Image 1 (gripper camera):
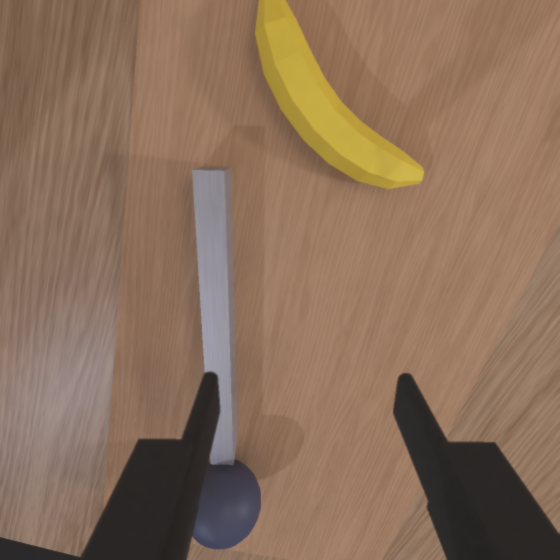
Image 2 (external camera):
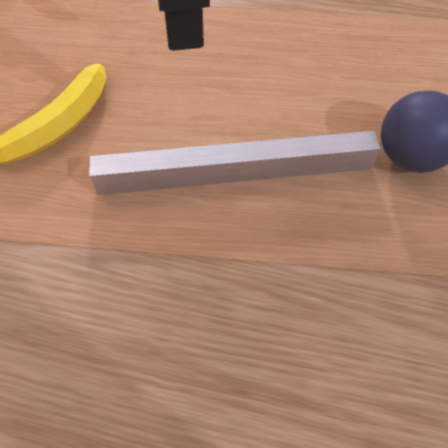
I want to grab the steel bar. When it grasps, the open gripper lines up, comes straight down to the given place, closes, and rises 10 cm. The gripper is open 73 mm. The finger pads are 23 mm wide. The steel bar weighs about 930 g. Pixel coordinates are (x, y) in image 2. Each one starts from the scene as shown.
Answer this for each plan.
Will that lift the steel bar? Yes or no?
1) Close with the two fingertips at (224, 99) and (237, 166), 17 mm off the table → No
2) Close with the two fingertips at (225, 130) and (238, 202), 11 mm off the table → Yes
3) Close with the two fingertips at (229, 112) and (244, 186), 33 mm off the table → No
